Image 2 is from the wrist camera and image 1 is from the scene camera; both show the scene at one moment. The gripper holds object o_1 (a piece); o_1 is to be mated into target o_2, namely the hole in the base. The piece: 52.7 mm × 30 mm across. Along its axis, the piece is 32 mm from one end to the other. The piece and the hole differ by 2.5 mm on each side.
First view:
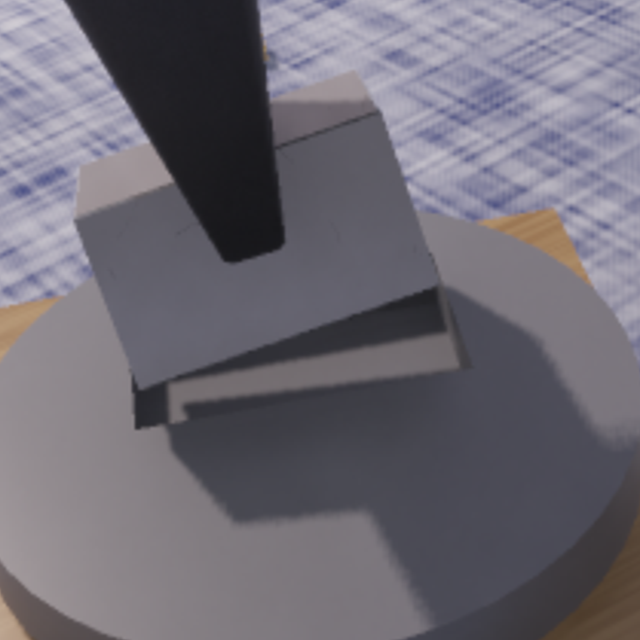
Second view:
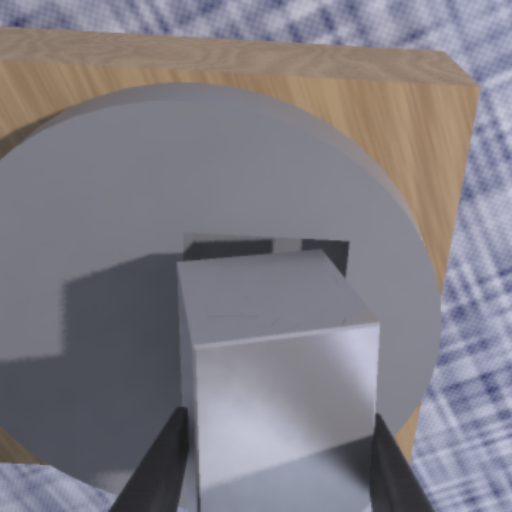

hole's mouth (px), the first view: (291, 336)
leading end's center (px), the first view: (282, 306)
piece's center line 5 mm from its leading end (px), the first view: (273, 281)
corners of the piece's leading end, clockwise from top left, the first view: (141, 324), (410, 230), (437, 286), (142, 389)
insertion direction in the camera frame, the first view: [0.14, 0.87, 0.47]
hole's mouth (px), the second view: (261, 345)
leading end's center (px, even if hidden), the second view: (251, 368)
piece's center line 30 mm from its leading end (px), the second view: (285, 469)
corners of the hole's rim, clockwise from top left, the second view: (183, 232), (349, 241), (327, 441), (187, 434)
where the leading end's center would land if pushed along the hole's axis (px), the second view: (253, 342)
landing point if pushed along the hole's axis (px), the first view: (288, 343)

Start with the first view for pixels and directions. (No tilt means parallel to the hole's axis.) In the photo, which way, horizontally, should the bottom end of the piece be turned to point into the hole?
Left

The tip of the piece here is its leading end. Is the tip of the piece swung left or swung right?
It's swung right.

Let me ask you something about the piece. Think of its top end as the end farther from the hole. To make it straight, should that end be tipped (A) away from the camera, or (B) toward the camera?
B

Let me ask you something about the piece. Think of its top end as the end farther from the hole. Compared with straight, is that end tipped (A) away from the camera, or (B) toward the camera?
A

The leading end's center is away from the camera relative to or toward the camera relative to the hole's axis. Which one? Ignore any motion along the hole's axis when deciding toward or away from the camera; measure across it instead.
toward

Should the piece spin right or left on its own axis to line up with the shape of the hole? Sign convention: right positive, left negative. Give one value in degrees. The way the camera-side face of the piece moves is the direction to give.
-1

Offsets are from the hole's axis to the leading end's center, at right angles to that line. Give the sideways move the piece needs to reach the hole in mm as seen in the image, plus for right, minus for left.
+0.7 mm

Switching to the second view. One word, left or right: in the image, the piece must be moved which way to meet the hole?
right

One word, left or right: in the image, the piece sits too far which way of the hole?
left

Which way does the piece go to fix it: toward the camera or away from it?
Away from the camera, 0.7 mm.
